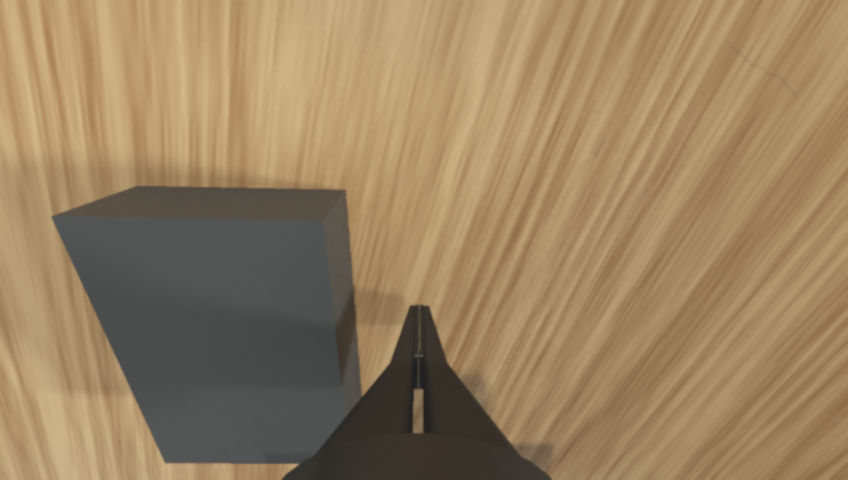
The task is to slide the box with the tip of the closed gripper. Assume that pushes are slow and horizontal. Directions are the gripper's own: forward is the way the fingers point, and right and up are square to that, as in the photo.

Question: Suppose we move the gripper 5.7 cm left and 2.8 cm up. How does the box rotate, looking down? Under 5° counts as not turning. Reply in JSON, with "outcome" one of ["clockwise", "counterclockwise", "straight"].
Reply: {"outcome": "counterclockwise"}

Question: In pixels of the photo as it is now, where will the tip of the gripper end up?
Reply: (270, 258)

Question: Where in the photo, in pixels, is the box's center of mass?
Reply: (250, 334)

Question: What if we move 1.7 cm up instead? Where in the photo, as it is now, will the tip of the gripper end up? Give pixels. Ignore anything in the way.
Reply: (419, 284)

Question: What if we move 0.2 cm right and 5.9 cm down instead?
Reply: (421, 417)

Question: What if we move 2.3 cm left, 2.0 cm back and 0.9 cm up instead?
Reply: (352, 332)

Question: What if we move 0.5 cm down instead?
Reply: (419, 329)

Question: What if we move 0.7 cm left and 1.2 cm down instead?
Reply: (401, 342)

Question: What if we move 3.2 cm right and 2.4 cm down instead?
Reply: (491, 363)
